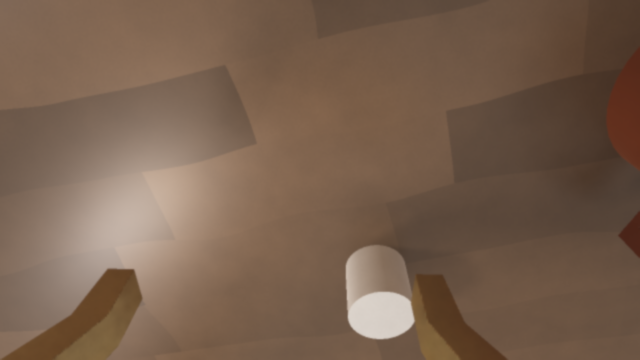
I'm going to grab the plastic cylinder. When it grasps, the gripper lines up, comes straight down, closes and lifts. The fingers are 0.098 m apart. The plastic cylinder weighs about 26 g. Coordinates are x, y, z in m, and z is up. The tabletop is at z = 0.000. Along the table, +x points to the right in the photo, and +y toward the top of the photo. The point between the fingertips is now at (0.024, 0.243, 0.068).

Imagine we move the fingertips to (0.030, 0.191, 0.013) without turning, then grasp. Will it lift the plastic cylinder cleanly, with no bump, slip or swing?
No

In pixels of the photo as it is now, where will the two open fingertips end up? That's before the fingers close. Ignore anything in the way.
(210, 281) and (394, 285)

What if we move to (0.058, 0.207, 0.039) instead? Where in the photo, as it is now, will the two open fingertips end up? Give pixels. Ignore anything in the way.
(252, 297) and (467, 301)

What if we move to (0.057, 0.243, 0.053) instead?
(238, 257) and (492, 262)
